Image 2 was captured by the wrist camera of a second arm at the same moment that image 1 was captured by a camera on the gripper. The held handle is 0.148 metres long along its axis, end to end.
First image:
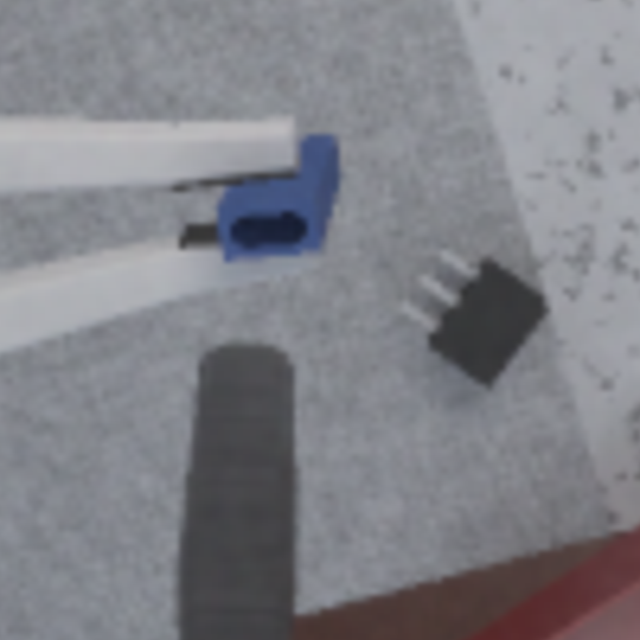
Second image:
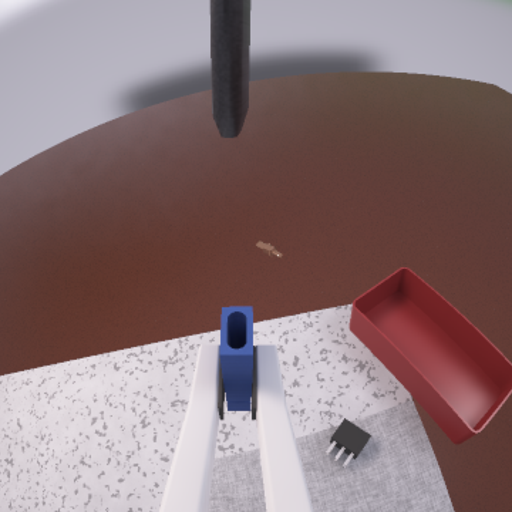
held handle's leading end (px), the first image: (246, 353)
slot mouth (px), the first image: (268, 230)
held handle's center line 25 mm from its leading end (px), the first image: (243, 434)
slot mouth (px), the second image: (236, 329)
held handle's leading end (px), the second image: (231, 132)
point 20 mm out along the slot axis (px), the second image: (235, 283)
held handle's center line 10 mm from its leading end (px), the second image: (231, 77)
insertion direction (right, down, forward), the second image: [0.00, 0.53, 0.85]
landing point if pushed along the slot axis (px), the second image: (237, 318)
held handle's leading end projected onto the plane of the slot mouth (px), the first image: (291, 228)
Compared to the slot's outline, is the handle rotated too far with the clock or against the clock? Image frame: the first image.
with
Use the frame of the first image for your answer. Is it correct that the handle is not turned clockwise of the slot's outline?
No
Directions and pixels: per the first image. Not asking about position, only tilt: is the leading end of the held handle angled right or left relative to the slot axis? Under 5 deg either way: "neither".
left
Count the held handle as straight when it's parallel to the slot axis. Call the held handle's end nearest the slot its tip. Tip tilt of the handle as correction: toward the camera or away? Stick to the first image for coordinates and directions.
As correction, the tip should be tilted 2.3° toward the camera.
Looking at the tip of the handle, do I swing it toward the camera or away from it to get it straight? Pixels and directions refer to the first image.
Toward
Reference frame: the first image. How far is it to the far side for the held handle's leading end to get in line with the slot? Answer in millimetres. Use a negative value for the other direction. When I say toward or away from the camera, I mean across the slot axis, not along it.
1.7
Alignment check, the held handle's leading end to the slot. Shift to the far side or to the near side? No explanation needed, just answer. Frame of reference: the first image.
far side
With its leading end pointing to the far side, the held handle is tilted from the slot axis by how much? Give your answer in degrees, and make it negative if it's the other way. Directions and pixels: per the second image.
-6.5
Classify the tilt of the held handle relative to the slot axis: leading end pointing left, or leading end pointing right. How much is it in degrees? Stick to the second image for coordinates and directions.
1.0 deg left
